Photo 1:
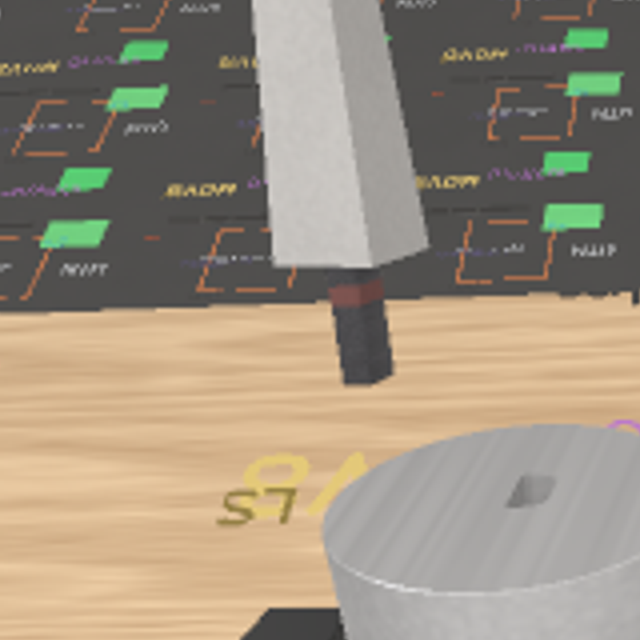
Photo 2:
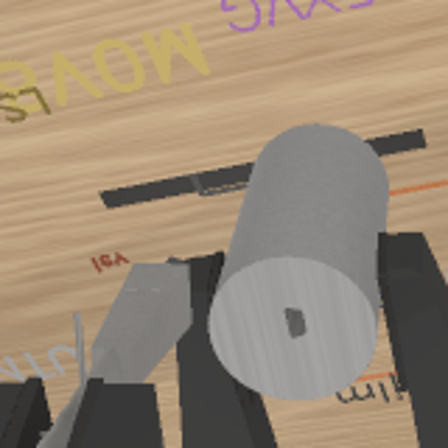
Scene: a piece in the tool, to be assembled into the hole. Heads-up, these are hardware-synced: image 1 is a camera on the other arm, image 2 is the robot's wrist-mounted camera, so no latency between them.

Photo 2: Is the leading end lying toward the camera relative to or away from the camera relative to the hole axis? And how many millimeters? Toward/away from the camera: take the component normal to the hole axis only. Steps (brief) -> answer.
Photo 2: leading end at [177, 271], hole at [296, 322]
Photo 1: leading end at [371, 379], hole at [533, 490]
Let g be the gap along the axis, d the offset away from photo 2's camera, and s the offset to the right in photo 2
s ≈ -22.1 mm
In photo 2 it looks -4.8 mm out along the axis: 0.53 g + 0.84 d + 0.08 s = -4.8
In photo 1 it looks 11.7 mm out along the axis: 0.9 g - 0.32 d - 0.3 s = 11.7
Solving: g = 3.6 mm, d = -5.9 mm
Answer: Toward, 5.9 mm
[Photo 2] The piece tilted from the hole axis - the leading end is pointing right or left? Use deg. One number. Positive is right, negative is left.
4
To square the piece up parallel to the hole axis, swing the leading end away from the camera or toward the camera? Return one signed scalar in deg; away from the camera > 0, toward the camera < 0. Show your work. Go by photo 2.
If it were straight, the piece would be seen about 31° from end-on
It's seen about 23° from end-on
Its rear end leans 31 - 23 = 8° toward the camera, so its leading end points away from the camera
Answer: -8
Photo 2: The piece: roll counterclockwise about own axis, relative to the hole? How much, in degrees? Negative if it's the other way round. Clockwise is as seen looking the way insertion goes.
-9
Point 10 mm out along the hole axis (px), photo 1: [514, 379]
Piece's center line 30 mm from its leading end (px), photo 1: [320, 24]
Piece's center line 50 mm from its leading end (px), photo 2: [97, 393]
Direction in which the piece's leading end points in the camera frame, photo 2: [0.06, -0.42, 0.90]
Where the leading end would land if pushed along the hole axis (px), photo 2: [181, 261]
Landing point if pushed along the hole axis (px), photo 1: [379, 416]
